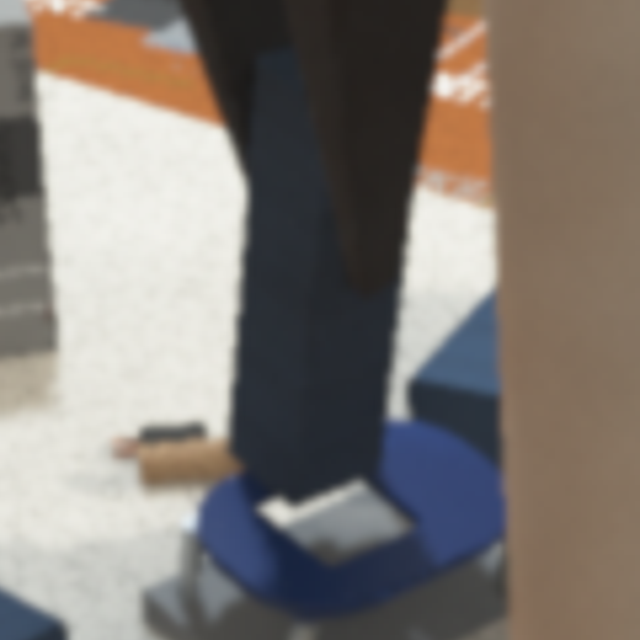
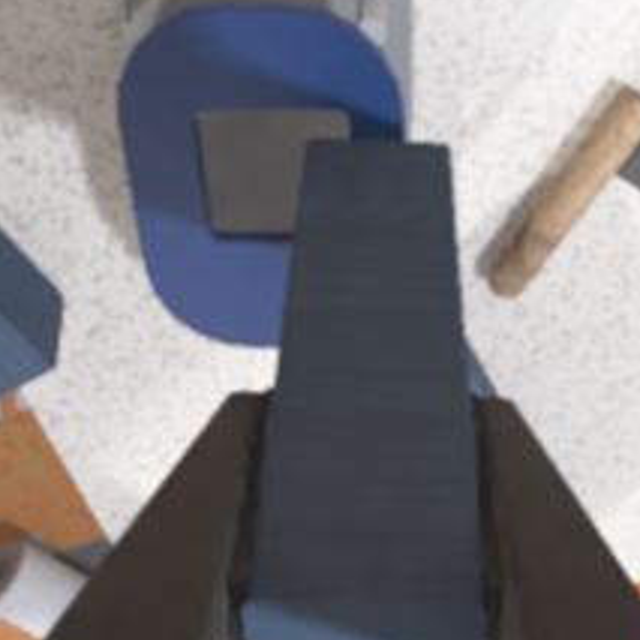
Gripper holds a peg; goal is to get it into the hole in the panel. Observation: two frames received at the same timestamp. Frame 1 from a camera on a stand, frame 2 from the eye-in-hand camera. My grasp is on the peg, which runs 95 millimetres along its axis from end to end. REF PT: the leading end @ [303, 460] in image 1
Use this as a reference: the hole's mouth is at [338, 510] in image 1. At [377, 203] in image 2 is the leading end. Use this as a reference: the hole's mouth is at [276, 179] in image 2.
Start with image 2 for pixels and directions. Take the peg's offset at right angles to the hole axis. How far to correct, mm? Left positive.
17.7 mm
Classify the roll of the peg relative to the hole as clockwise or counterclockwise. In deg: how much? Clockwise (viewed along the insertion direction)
2° clockwise
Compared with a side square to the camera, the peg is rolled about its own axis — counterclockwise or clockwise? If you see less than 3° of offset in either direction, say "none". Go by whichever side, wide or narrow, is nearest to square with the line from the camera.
none
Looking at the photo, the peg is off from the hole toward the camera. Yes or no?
No
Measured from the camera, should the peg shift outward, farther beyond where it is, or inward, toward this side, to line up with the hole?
Inward
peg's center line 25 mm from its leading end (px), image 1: [312, 365]
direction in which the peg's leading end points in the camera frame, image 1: [-0.05, 0.75, 0.66]
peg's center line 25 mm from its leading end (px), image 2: [374, 287]
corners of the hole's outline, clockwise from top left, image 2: [194, 113], [347, 113], [352, 240], [211, 240]
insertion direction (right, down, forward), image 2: [0.00, -0.62, 0.79]
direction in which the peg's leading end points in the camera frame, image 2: [0.00, -0.62, 0.79]
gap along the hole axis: 0.1 mm
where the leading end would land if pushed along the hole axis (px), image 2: [377, 202]
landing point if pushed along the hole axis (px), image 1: [303, 460]
